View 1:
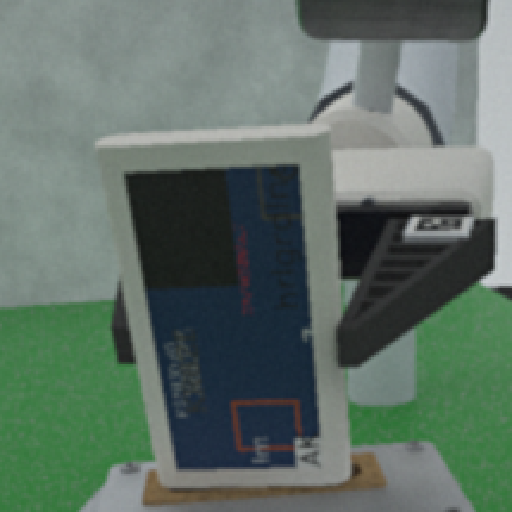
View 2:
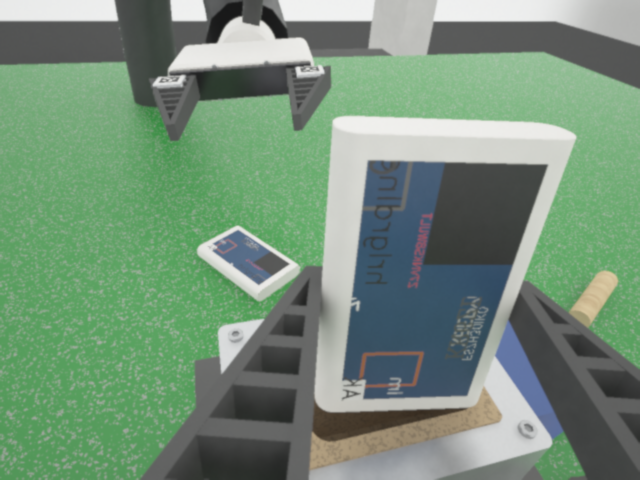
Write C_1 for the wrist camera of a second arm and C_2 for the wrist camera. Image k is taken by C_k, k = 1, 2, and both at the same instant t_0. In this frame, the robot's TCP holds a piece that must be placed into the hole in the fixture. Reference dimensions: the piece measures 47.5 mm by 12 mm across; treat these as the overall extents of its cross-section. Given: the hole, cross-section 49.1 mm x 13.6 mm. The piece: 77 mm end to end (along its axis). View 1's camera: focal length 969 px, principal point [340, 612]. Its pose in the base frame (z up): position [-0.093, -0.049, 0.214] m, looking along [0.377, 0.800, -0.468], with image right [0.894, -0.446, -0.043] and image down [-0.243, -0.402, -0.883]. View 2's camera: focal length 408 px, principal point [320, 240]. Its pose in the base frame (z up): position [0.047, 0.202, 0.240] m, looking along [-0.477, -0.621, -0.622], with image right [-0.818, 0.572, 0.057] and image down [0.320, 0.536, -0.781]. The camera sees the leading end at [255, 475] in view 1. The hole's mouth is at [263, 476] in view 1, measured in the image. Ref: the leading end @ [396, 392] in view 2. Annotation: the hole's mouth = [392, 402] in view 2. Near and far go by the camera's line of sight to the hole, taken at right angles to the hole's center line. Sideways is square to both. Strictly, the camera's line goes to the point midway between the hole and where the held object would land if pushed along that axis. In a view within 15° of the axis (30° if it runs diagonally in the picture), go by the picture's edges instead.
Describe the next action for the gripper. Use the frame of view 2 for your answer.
Swing the piece's rear end 3.4° right and 7.5° to the near side, pivoting on its leading end. Roll it 10.6° counterclockwise, as seen from its rear end. Shift the piece 0.0030 m to the near side. Then push it straight in.
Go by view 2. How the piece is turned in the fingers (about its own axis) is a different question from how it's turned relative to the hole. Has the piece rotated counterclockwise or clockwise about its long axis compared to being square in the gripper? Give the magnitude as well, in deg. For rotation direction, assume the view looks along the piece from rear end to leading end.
counterclockwise, 7.1°
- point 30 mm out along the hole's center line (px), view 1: [253, 355]
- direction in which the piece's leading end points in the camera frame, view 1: [0.06, 0.81, 0.59]
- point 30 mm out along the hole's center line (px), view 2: [413, 336]
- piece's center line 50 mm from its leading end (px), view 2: [428, 244]
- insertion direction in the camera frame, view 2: [-0.06, 0.78, 0.62]
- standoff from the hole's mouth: 0.0011 m
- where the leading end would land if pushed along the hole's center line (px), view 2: [395, 394]
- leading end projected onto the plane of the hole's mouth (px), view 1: [255, 479]
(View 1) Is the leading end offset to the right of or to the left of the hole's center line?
left
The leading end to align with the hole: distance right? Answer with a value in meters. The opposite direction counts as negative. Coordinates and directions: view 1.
0.0021
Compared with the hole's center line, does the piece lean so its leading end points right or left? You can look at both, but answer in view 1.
right
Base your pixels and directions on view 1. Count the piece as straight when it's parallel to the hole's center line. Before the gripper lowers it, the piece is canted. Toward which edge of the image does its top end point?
Left
